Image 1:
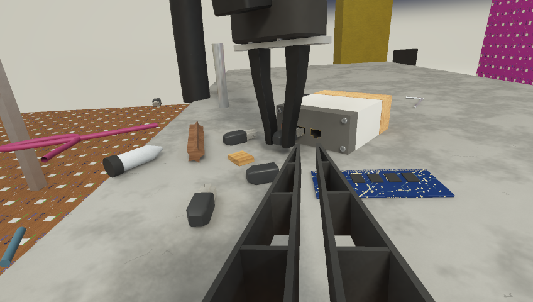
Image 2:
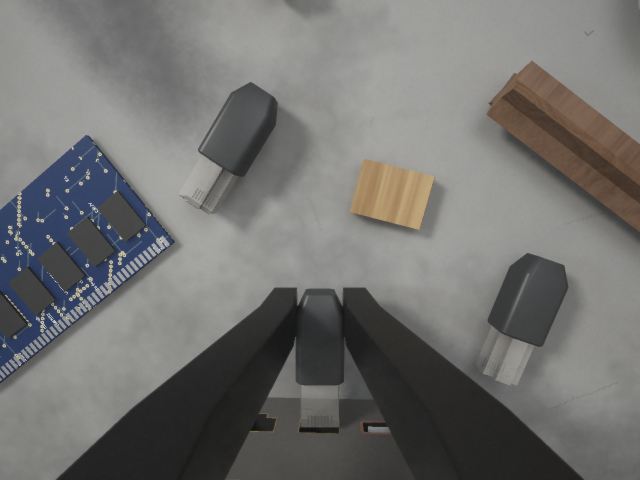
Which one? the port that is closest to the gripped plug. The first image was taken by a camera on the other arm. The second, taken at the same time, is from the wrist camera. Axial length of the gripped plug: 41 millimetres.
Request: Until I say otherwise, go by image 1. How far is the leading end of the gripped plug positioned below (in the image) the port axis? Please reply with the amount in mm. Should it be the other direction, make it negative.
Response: 0.1
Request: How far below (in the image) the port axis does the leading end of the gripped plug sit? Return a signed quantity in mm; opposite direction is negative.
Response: 0.1
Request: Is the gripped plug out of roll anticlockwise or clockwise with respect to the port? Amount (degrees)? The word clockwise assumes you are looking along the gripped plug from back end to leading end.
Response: Anticlockwise, 2°
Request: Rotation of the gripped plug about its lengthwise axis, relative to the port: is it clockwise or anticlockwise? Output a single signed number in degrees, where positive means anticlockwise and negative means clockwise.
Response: 2
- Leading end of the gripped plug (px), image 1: x=299, y=130
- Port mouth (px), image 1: x=300, y=129
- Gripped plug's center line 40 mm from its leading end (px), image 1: x=276, y=140
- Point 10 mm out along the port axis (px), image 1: x=294, y=132
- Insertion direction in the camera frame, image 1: [0.66, -0.31, 0.68]
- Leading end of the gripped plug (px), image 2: x=319, y=421
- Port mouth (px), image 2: x=319, y=425
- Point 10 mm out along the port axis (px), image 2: x=319, y=395
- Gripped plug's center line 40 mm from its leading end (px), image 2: x=320, y=295
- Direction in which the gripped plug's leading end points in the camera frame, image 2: [0.00, 0.99, 0.11]
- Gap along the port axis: 1.3 mm
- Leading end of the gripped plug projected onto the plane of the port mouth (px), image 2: x=319, y=425
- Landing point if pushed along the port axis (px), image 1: x=300, y=130
